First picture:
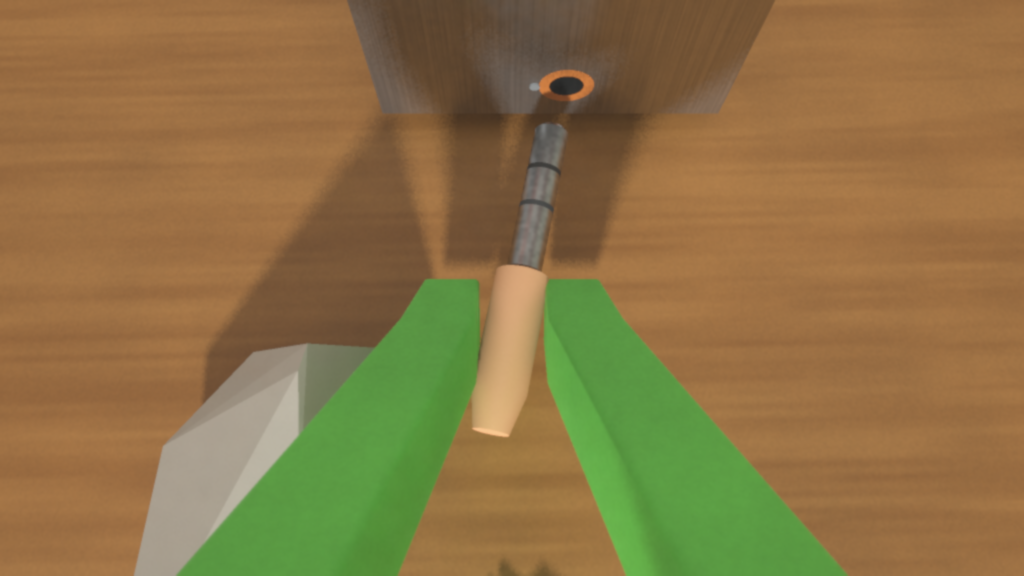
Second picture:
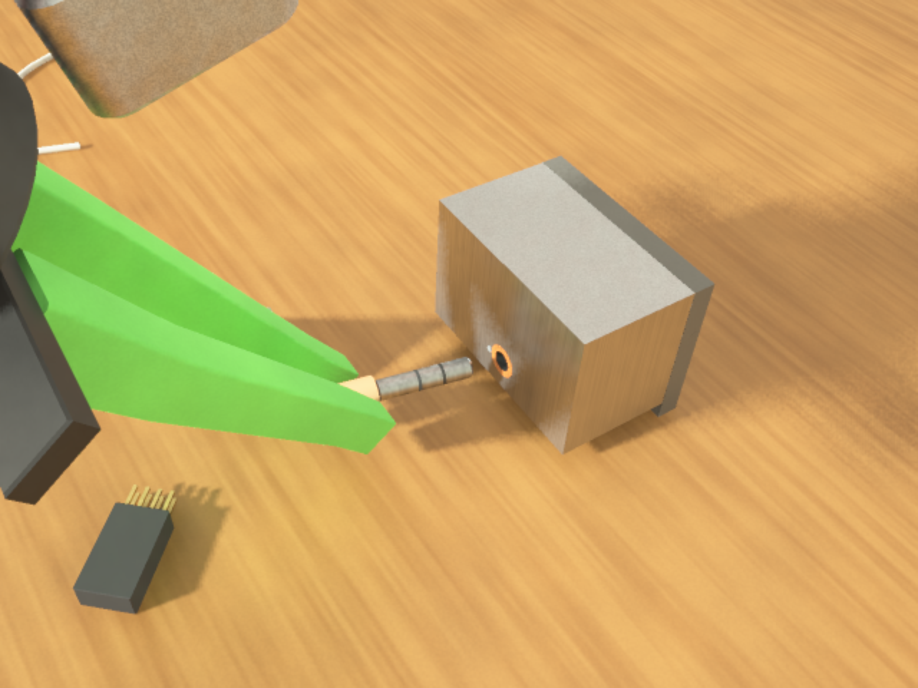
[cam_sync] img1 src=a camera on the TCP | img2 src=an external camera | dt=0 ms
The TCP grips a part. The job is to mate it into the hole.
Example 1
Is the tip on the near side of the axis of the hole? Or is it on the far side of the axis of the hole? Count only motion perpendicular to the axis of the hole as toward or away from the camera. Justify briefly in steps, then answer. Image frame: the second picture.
The second picture: tip at (470, 366), hole at (501, 361)
The first picture: tip at (552, 128), hole at (566, 85)
Let g be the gap along the axis, d the offset away from the second picture's camera, and s the offset downward in the second picture
s ≈ -2.4 mm
In the second picture it looks 9.1 mm out along the axis: 0.9 g + 0.44 d = 9.1
In the first picture it looks -2.8 mm across the axis (right is positive): -0.66 d + 0.75 s = -2.8
Solving: g = 9.4 mm, d = 1.5 mm
So: far side

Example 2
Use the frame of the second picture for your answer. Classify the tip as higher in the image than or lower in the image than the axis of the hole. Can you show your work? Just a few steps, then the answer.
Tip at (470, 366), hole at (501, 361)
Gap along the axis ≈ 9.3 mm
Pushed straight in, it lands at (496, 354)
Its miss has a component of 7.9 px toward the top of the picture
Scale that way ≈ 3.33 px/mm
Offset = 7.9 / 3.33 = 2.4 mm
So: higher

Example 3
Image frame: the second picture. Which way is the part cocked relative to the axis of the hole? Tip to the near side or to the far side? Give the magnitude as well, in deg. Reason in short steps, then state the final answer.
If it were straight, the part would be seen about 66° from end-on
It's seen about 72° from end-on
Its rear end leans 72 - 66 = 6° to the far side, so its tip points to the near side
So: near side, 6°

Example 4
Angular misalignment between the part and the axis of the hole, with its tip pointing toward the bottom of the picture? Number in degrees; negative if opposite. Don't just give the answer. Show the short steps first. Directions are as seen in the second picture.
Tip at (470, 366)
30 mm back along its center line: (374, 391)
If it were straight, that would be at (382, 405)
The difference has a component of 16.9 px toward the top of the picture
At about 3.49 px/mm, that's 16.9 / 3.49 = 4.8 mm
Its rear end leans asin(4.8 / 30) = 9° that way, so its tip points toward the bottom of the picture
So: 9
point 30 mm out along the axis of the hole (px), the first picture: (570, 230)
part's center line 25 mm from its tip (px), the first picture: (527, 249)
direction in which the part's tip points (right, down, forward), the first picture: [0.19, -0.93, 0.30]
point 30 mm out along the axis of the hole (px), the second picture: (416, 400)
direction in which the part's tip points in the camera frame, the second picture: [0.93, -0.23, 0.30]
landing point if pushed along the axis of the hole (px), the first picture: (551, 85)

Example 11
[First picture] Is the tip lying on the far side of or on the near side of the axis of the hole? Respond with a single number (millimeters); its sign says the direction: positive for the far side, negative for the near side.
-0.4

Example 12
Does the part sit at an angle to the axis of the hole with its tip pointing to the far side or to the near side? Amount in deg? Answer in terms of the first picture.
far side, 1°

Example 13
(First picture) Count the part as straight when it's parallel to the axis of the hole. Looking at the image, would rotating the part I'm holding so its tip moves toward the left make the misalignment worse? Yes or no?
No

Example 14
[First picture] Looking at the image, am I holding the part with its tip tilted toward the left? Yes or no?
No
